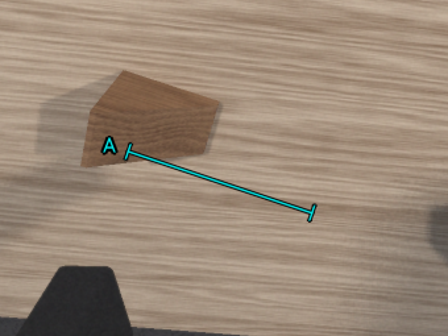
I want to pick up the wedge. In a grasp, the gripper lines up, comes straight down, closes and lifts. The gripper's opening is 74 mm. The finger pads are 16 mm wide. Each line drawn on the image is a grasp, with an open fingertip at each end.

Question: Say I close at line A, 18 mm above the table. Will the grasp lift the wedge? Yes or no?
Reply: No
